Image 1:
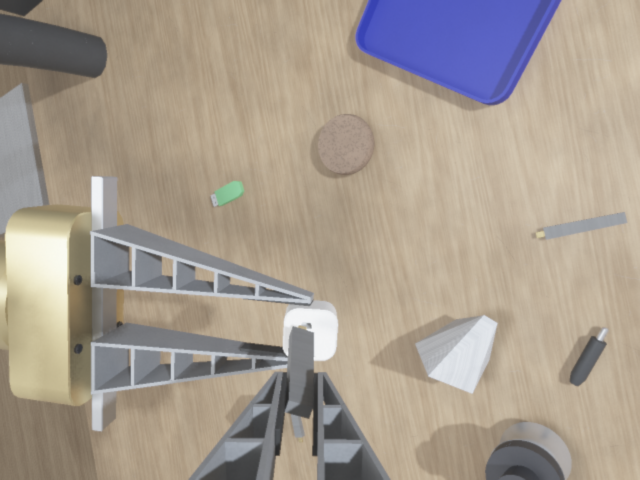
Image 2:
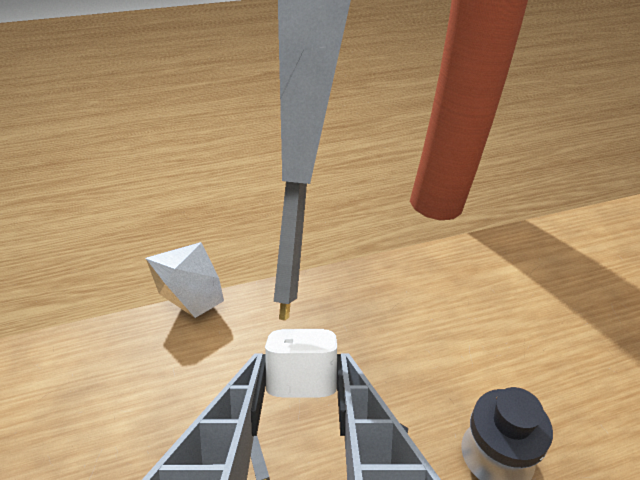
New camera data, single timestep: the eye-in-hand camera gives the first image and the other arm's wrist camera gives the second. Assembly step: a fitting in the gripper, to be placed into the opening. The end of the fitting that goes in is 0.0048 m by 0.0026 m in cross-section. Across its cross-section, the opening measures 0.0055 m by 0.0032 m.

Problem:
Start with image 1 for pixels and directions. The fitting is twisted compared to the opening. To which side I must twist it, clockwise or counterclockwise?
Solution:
Counterclockwise
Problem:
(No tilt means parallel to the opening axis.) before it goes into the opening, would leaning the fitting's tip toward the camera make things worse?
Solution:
yes
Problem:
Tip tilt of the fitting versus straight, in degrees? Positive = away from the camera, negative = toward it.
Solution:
-6°
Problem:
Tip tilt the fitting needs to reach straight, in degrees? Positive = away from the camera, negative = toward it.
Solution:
+6°
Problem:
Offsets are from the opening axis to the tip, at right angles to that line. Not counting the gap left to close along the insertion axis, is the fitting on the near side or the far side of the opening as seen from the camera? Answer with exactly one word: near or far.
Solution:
near
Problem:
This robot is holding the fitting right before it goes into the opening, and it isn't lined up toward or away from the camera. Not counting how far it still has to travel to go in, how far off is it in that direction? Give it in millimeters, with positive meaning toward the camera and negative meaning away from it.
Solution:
+1.6 mm
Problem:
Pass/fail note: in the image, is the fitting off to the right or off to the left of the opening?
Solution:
Off to the left
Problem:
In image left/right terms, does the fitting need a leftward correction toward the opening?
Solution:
No
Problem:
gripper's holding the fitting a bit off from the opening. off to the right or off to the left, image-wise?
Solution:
to the left
